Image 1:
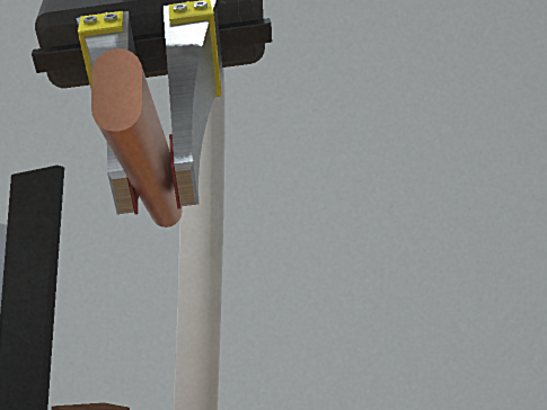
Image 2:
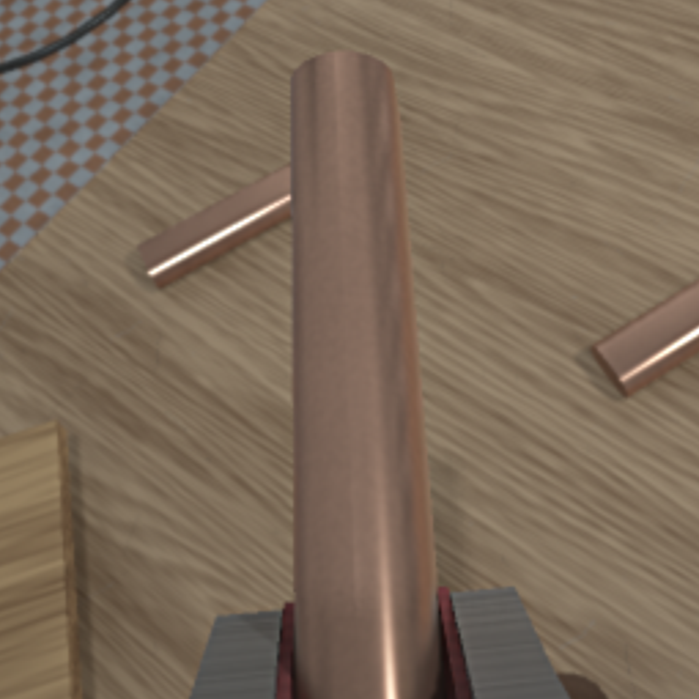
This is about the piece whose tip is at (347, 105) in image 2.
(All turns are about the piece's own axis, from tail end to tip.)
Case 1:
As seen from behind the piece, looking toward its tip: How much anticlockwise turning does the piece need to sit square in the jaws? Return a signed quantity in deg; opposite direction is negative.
-6
